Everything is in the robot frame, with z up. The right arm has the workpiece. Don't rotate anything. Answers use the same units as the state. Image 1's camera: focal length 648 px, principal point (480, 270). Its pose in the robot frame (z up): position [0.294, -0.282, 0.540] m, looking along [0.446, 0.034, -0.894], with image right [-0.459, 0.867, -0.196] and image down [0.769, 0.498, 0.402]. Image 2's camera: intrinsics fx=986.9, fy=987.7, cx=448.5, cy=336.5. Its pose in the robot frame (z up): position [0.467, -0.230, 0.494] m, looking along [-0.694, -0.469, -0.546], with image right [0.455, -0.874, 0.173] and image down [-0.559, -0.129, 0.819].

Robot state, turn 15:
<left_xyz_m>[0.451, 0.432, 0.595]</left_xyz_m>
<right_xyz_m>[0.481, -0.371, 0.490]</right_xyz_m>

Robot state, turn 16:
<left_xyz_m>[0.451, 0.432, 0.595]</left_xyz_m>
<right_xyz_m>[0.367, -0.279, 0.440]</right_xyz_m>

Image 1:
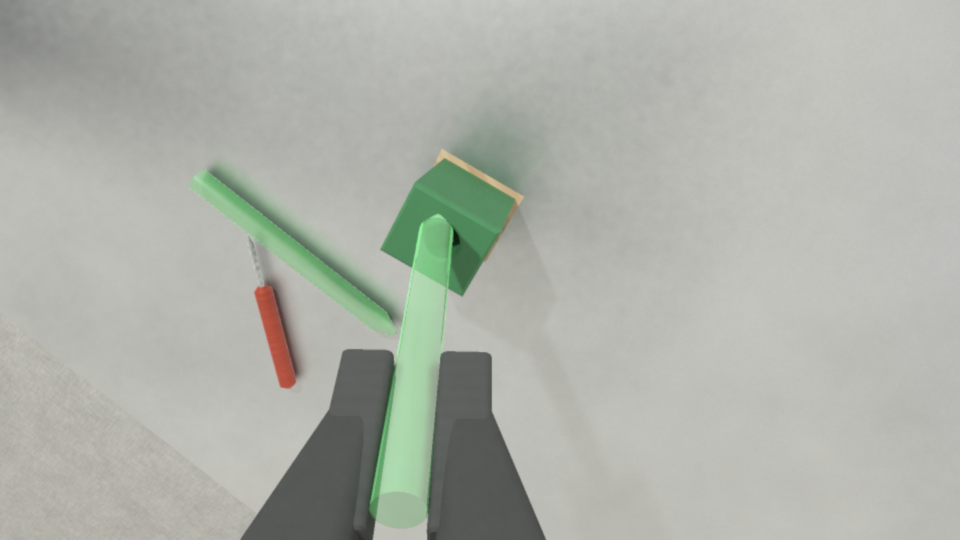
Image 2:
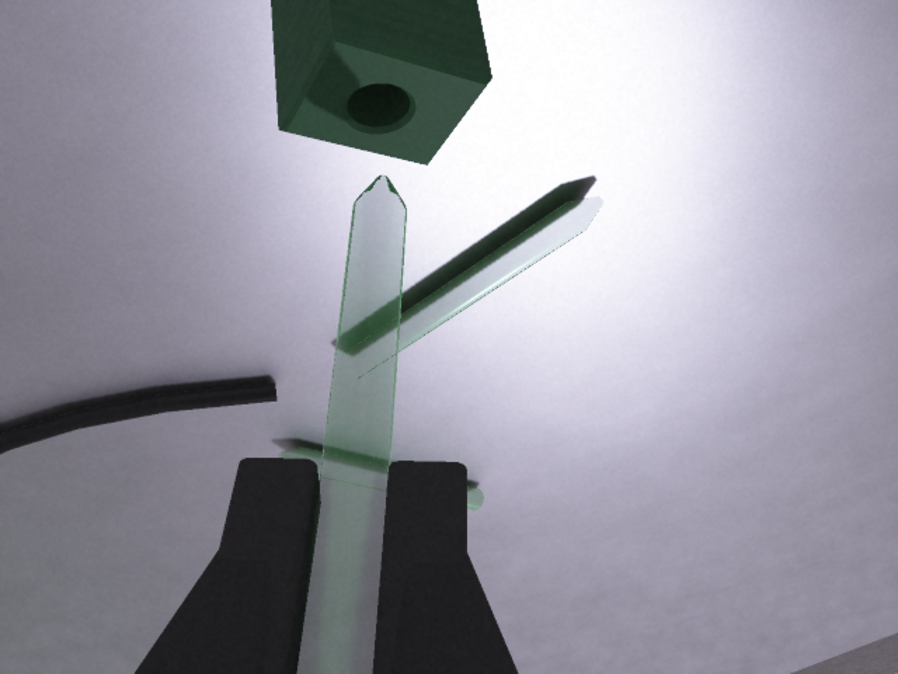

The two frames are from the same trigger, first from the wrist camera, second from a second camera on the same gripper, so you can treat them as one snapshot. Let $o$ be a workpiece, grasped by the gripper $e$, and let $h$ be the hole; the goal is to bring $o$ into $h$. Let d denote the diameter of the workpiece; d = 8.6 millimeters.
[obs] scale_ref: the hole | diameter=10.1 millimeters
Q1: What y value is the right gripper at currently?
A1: -0.279 m
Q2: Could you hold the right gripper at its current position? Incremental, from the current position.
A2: [0.000, 0.000, 0.000]
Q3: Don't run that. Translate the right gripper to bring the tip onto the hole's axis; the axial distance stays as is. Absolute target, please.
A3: [0.375, -0.275, 0.441]
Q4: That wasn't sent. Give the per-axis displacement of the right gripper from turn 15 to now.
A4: [-0.114, 0.092, -0.050]
